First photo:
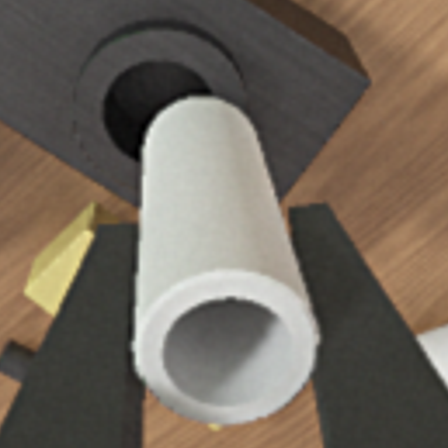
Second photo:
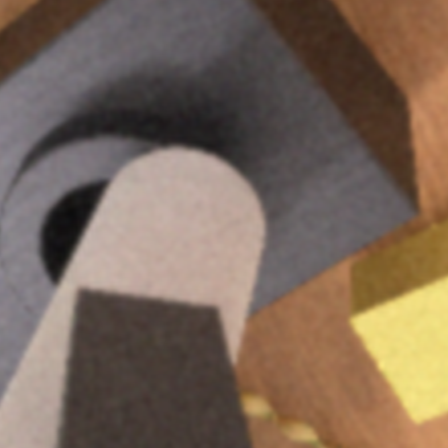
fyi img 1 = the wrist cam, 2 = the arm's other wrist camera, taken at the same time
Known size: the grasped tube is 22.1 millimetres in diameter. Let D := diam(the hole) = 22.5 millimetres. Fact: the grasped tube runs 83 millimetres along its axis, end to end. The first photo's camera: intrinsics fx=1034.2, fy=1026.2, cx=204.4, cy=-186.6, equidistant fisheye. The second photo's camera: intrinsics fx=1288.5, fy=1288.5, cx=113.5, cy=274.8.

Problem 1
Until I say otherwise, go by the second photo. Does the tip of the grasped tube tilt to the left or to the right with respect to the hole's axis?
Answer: right
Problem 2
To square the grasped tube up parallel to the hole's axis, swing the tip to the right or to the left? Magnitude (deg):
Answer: 4° left
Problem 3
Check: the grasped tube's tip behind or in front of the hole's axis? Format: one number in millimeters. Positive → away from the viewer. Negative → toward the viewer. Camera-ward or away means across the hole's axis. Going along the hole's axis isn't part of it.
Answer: -7.7
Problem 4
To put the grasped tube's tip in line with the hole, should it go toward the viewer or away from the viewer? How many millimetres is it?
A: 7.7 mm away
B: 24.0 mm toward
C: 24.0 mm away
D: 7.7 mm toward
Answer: A
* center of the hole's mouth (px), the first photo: [159, 113]
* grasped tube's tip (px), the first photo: [201, 150]
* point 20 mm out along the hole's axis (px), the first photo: [155, 150]
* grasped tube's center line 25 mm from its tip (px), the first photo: [206, 193]
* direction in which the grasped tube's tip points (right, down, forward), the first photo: [-0.04, 0.02, 1.00]
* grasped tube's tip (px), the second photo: [181, 225]
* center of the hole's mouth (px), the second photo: [117, 251]
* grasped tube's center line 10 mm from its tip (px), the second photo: [169, 260]
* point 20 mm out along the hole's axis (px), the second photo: [94, 331]
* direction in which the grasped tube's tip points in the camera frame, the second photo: [0.20, -0.47, 0.86]
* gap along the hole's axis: 2.0 mm
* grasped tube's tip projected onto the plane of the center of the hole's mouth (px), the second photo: [183, 218]
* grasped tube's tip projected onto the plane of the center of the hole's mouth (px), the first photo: [201, 147]
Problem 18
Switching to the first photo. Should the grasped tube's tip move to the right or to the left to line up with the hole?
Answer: left
